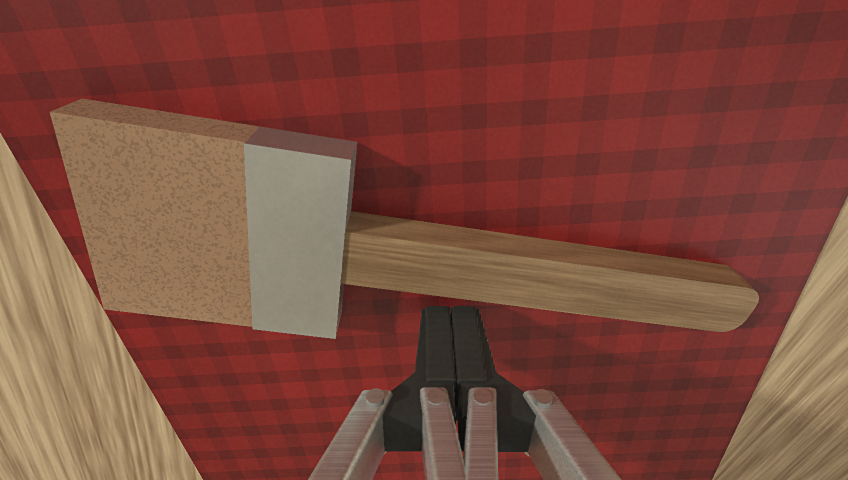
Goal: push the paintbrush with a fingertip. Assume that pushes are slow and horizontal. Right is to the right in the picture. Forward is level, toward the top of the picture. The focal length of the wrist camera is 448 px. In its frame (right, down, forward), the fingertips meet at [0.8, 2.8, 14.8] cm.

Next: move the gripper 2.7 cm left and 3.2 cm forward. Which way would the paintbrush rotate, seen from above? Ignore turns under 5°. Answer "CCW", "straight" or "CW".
CCW
